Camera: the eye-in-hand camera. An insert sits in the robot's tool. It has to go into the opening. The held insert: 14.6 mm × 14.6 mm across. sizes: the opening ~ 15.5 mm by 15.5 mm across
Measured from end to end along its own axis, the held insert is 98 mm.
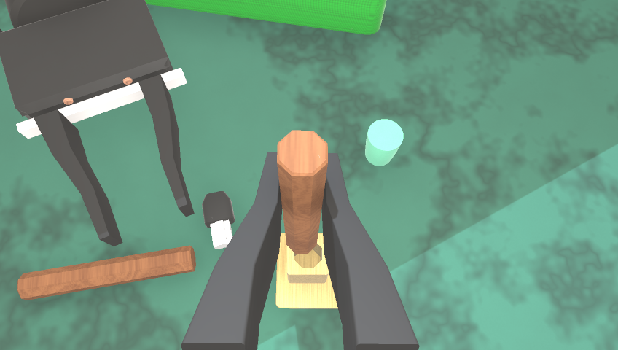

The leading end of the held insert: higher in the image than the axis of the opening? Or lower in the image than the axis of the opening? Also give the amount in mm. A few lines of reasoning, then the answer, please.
Tip at (301, 239), opening at (307, 253)
Gap along the axis ≈ 29.8 mm
Pushed straight in, it lands at (301, 253)
Its miss has a component of 0.2 px toward the top of the picture
Scale that way ≈ 1.8 px/mm
Offset = 0.2 / 1.8 = 0.1 mm
Final answer: 0.1 mm higher
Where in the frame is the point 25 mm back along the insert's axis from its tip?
(301, 224)
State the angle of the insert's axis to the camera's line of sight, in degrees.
15
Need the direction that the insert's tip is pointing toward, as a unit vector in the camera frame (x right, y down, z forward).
[-0.02, 0.39, 0.92]
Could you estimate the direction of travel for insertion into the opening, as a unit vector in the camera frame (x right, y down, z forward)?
[-0.02, 0.39, 0.92]
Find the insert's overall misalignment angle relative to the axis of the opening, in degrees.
0
